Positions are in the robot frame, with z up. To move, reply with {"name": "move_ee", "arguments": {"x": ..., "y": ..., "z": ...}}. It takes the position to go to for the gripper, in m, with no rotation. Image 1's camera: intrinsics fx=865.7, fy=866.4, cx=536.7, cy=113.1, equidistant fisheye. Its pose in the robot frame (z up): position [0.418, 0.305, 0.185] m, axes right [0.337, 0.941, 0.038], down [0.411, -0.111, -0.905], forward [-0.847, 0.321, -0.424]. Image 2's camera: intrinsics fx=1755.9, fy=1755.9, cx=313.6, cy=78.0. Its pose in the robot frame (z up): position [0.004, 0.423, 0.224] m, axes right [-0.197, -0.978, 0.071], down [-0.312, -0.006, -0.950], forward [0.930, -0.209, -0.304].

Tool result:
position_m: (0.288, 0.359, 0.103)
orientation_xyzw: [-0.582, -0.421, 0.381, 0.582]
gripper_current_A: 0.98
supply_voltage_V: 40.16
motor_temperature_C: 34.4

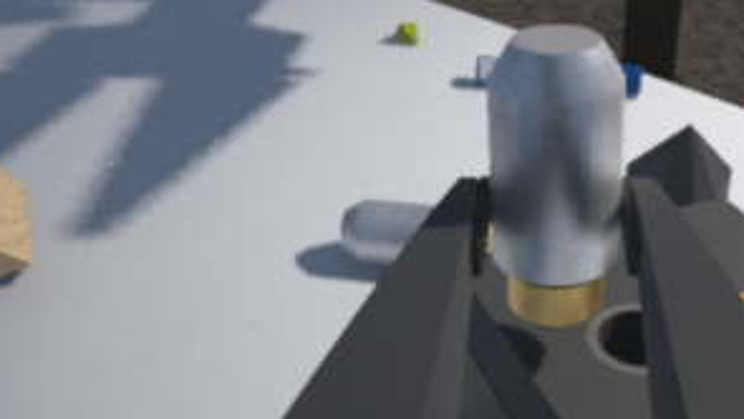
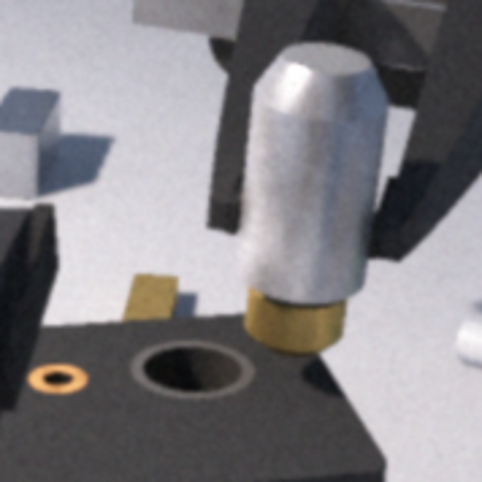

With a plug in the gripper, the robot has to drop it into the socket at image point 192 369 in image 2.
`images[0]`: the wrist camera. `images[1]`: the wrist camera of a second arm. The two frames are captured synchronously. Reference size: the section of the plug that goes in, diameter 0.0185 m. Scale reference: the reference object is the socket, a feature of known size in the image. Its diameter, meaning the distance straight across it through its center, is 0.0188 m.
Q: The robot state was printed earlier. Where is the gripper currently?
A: (0.288, 0.359, 0.103)
